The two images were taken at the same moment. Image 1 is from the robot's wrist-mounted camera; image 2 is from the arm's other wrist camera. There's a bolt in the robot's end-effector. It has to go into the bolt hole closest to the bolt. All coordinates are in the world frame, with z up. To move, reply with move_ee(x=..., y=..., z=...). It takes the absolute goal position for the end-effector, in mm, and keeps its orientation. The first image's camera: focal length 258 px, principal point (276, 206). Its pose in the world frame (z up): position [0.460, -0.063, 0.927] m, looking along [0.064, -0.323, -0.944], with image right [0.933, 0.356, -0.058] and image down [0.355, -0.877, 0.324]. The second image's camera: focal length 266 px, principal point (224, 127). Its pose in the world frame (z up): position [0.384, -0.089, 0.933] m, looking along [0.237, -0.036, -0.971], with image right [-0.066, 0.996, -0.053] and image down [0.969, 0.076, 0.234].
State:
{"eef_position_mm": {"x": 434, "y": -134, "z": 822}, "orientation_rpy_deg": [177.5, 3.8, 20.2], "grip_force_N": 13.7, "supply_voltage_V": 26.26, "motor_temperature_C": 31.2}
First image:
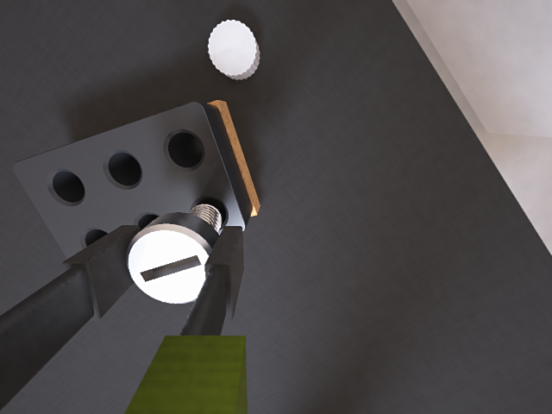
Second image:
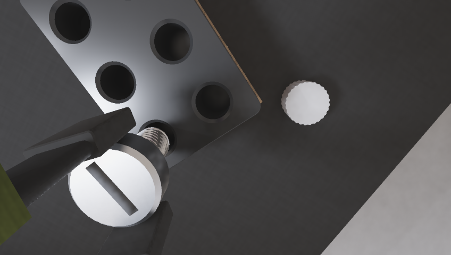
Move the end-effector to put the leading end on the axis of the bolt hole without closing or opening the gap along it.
move_ee(x=434, y=-134, z=822)
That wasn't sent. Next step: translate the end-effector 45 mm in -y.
move_ee(x=434, y=-179, z=822)
